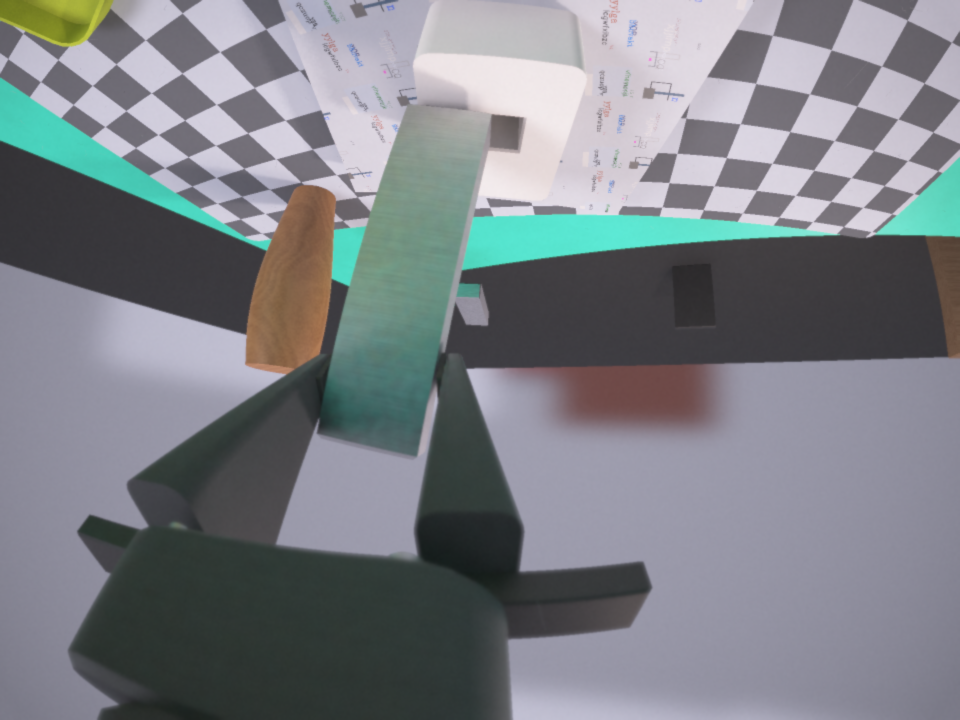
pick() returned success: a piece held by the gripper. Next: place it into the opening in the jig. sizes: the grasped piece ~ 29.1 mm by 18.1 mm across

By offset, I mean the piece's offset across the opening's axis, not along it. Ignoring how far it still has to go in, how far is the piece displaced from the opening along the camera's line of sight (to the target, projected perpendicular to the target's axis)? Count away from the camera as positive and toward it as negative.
-8.2 mm
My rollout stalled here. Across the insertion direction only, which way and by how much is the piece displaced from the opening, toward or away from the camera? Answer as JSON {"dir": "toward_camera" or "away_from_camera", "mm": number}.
{"dir": "toward_camera", "mm": 8.2}
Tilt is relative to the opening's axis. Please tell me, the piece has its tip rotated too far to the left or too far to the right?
Too far to the right.
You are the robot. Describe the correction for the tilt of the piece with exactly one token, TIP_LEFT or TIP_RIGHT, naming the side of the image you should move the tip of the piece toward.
TIP_LEFT
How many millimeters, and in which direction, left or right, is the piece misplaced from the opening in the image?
10.8 mm, left
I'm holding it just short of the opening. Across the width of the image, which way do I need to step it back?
To the right.
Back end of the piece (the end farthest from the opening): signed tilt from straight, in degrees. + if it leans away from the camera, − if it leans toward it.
3°
